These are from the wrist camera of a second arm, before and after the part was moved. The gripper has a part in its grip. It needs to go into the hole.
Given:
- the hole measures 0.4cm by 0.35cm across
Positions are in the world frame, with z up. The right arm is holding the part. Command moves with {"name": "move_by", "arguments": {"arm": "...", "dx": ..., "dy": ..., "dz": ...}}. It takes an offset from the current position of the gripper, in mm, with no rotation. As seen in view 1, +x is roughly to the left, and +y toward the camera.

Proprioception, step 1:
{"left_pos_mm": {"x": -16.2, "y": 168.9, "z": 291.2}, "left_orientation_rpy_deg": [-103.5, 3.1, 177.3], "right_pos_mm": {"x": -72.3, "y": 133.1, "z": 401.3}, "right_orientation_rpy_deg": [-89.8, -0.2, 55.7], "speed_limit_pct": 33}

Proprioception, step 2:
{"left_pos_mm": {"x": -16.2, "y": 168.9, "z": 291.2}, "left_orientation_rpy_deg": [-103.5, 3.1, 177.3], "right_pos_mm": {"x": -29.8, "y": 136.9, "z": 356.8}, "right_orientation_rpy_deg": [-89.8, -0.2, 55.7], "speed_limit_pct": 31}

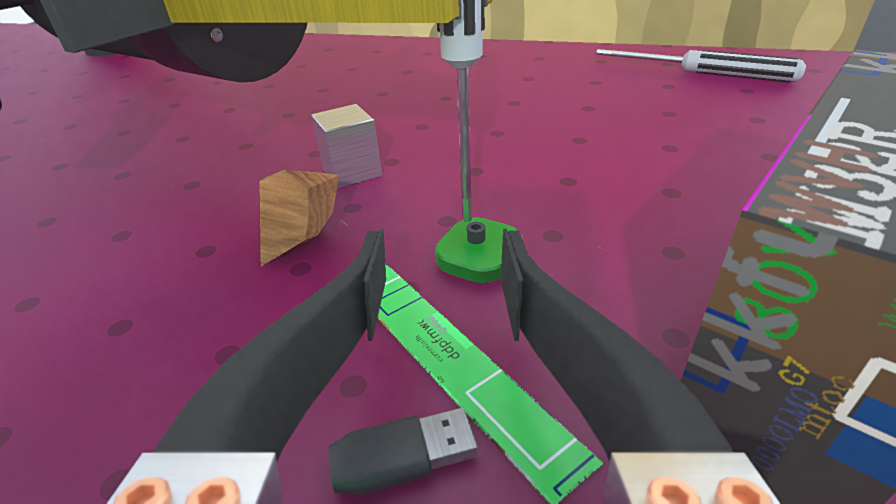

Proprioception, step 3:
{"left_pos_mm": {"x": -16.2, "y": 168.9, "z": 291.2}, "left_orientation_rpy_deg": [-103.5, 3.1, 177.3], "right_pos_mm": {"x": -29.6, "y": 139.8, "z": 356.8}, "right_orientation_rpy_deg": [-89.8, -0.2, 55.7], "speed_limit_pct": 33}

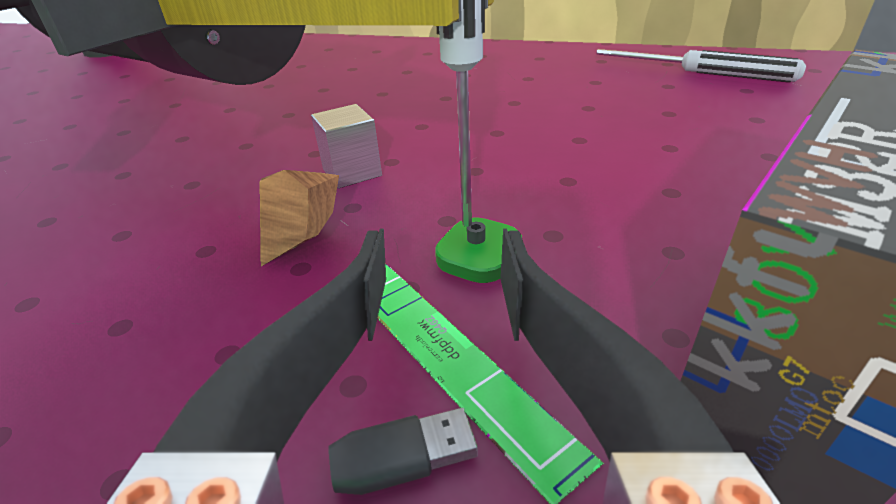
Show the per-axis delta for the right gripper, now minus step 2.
{"x": 0.2, "y": 2.9, "z": 0.0}

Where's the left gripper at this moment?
{"x": -16.2, "y": 168.9, "z": 291.2}

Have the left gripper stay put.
{"name": "move_by", "arguments": {"arm": "left", "dx": 0.0, "dy": 0.0, "dz": 0.0}}
